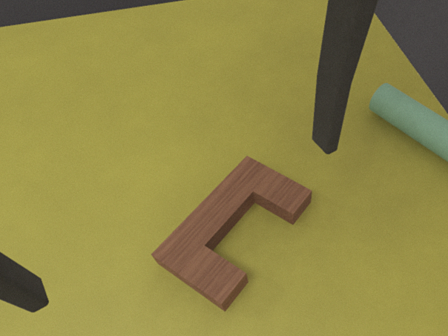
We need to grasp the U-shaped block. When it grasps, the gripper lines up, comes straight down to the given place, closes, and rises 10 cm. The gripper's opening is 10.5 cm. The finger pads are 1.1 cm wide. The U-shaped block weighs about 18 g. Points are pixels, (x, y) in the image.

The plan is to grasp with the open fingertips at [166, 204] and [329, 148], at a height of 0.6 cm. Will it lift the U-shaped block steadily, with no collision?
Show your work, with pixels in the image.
Way in: clear.
The fingers overlap it by 0.5 cm from their tips.
They meet a corner or a slope.
That's too steep for friction to hold.
Answer: No
